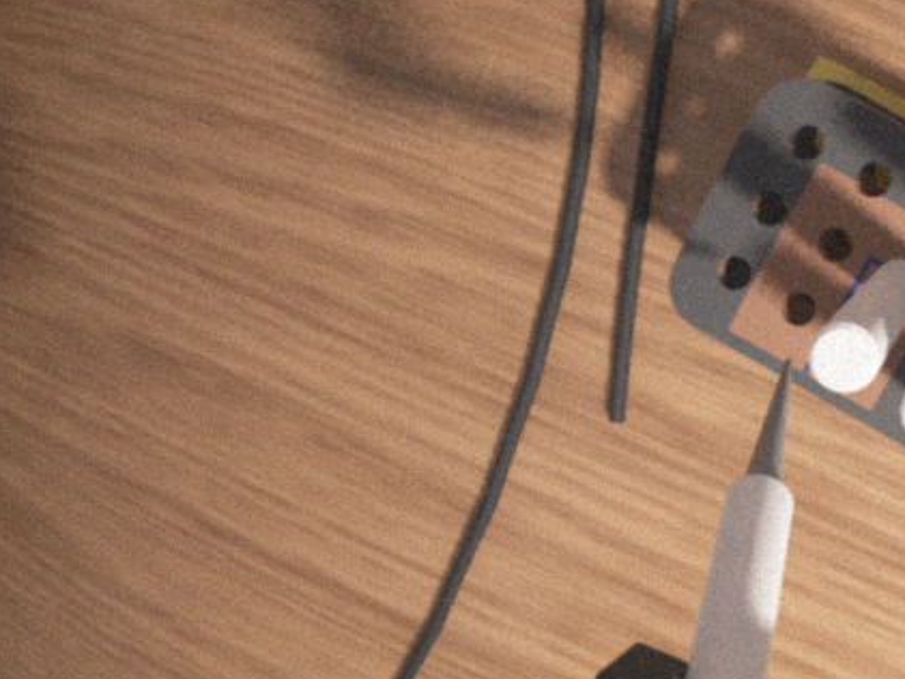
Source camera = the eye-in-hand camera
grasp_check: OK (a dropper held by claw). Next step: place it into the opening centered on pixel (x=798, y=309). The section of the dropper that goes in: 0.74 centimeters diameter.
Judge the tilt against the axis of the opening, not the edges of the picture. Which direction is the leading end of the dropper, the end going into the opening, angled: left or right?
left
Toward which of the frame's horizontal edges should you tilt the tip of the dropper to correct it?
Toward the bottom edge
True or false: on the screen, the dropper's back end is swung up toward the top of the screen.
False
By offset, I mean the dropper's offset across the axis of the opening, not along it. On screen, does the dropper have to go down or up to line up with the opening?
Up
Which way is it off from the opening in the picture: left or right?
Right
